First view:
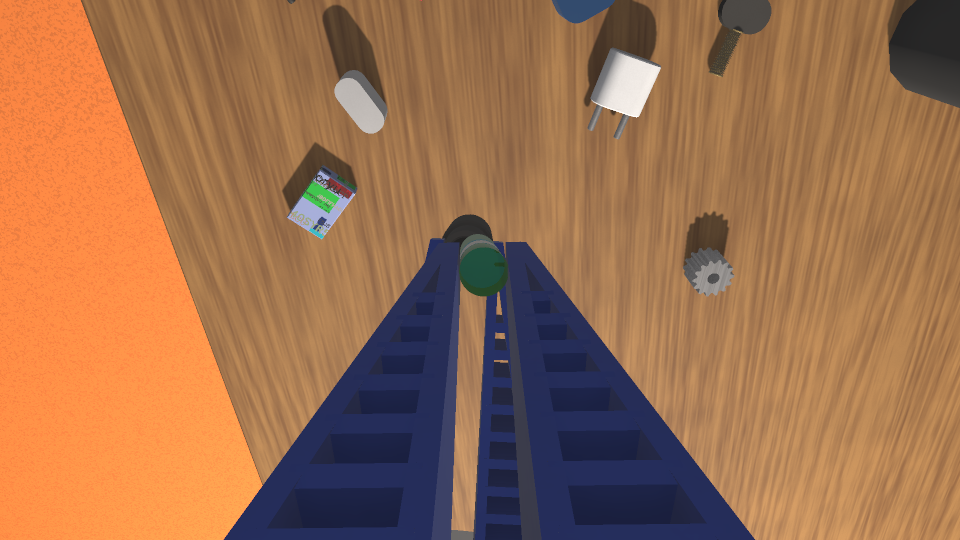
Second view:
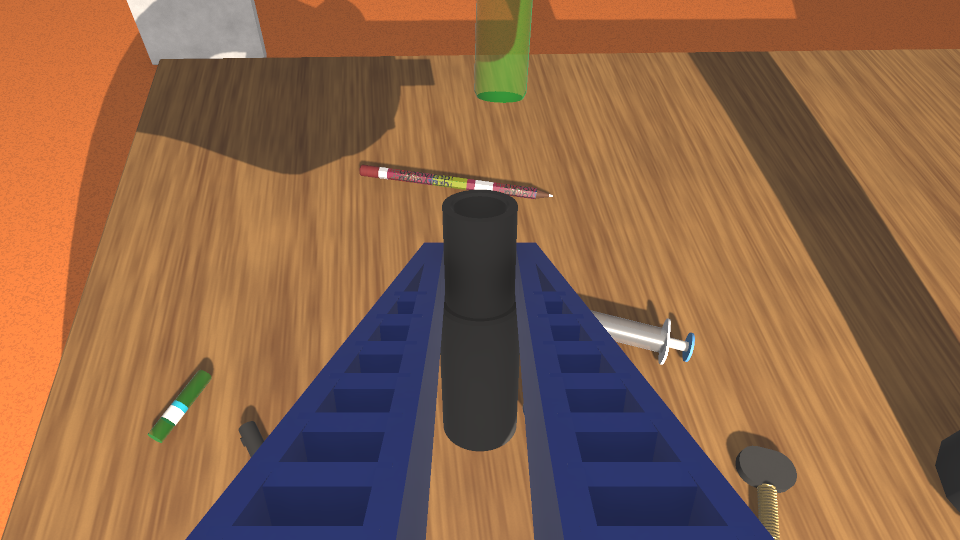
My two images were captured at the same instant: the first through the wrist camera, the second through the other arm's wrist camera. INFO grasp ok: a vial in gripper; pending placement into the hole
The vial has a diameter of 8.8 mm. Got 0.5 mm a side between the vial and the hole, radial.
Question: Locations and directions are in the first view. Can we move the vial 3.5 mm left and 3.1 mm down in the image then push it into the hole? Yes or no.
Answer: Yes. It's already straight, so go ahead.
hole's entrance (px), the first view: [465, 254]
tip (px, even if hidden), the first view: [477, 251]
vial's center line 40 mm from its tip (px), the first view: [483, 270]
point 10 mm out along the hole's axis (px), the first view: [464, 259]
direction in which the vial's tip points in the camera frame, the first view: [-0.03, -0.11, 0.99]
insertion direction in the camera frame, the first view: [0.00, -0.15, 0.99]
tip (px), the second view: [500, 96]
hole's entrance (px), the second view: [479, 204]
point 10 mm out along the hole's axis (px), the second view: [479, 151]
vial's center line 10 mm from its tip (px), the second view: [503, 33]
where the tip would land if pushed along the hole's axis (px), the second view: [498, 197]
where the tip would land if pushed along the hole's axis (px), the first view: [478, 243]

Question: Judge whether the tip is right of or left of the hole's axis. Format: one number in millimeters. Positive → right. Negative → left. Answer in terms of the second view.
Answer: +3.3

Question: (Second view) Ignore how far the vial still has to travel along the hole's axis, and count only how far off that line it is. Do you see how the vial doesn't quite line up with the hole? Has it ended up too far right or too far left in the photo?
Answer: It's ended up too far right.
